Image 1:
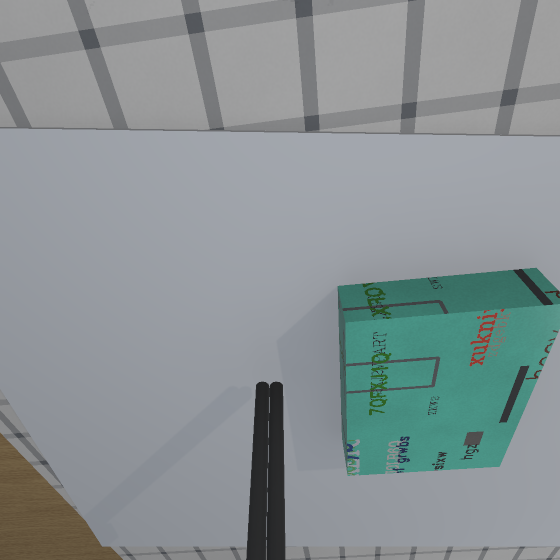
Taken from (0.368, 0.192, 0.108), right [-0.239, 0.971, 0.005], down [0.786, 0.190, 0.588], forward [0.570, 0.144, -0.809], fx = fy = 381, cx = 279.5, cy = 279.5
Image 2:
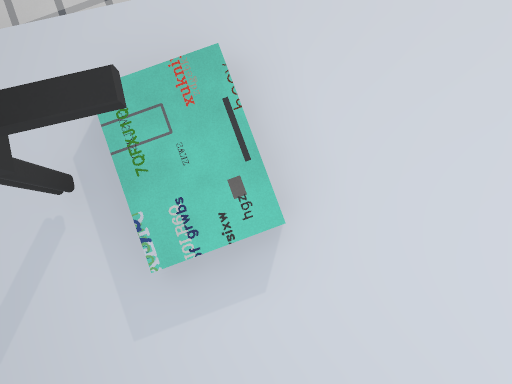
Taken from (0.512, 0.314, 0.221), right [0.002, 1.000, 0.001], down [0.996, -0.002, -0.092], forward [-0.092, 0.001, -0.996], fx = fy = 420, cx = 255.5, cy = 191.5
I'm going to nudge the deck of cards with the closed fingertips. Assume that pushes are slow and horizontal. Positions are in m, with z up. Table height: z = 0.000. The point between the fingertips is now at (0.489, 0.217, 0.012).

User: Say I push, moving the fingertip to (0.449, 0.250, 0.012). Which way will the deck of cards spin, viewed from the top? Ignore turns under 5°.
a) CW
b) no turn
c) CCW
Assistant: a
